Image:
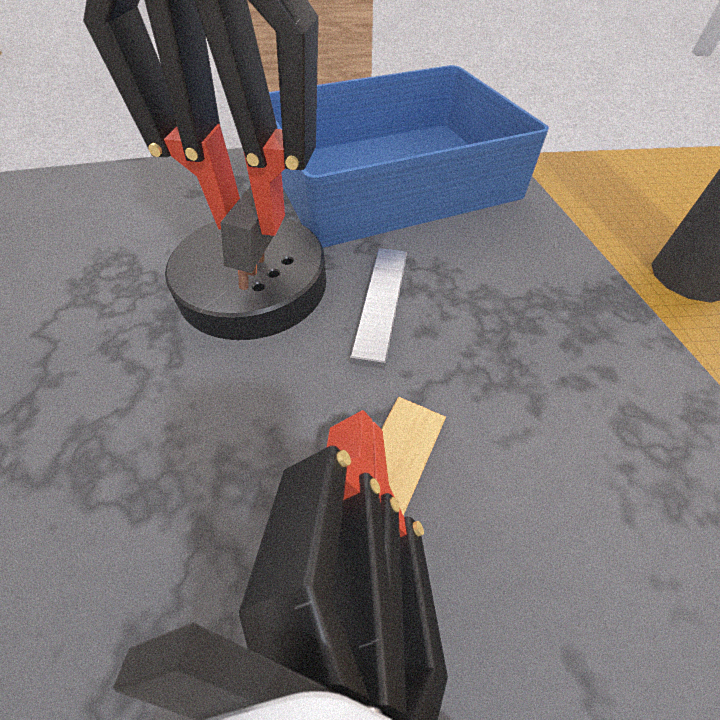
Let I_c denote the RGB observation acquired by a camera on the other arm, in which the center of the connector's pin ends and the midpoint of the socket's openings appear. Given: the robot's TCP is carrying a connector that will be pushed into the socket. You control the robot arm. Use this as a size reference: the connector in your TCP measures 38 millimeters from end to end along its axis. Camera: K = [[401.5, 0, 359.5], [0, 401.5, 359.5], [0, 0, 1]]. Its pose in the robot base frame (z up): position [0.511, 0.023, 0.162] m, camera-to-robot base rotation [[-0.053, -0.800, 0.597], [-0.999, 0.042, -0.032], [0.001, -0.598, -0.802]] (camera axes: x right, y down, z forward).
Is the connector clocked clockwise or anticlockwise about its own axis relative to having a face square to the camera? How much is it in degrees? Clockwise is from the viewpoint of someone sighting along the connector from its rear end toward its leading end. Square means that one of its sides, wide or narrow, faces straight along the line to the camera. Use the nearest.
Clockwise, 20°
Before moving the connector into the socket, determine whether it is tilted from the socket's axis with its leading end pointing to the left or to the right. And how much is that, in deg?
Left, 11°
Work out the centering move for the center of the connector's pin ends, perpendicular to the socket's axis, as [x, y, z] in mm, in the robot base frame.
[2.9, -10.2, 0.0]
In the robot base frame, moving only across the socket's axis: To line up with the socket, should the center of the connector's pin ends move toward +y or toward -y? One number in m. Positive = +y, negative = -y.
-0.0102
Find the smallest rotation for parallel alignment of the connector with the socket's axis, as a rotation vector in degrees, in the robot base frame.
[-11, -4, 0]
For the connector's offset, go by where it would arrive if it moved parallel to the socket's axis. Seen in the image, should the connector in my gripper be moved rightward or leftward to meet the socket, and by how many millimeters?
Rightward, 10.6 mm
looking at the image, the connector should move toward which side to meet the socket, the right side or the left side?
the right side
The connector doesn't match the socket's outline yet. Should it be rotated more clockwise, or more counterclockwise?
It should be rotated more clockwise.
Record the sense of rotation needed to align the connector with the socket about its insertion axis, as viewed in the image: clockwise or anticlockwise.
clockwise
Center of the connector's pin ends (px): [252, 272]
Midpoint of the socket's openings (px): [273, 273]
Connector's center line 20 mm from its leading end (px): [251, 239]
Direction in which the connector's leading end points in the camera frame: [-0.19, 0.65, 0.74]
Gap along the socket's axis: 0.0032 m
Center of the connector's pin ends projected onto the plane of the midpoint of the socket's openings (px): [253, 277]
